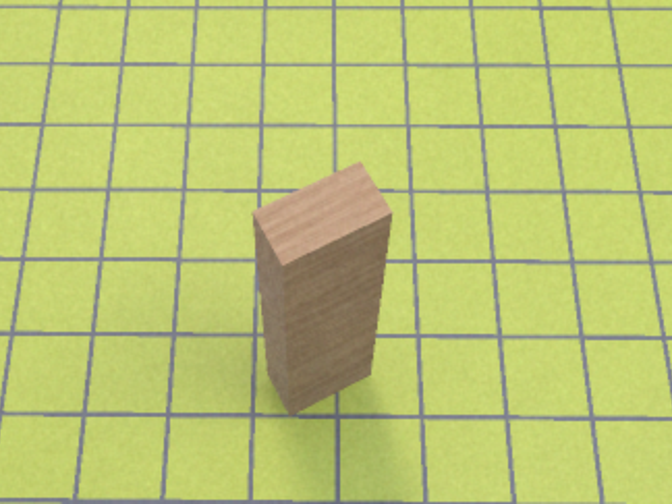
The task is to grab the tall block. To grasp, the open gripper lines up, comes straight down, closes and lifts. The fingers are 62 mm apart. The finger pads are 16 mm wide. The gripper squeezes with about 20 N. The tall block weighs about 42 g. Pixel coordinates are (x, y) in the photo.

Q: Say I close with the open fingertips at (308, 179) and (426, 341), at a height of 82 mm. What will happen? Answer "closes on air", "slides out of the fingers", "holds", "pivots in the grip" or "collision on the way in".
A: holds
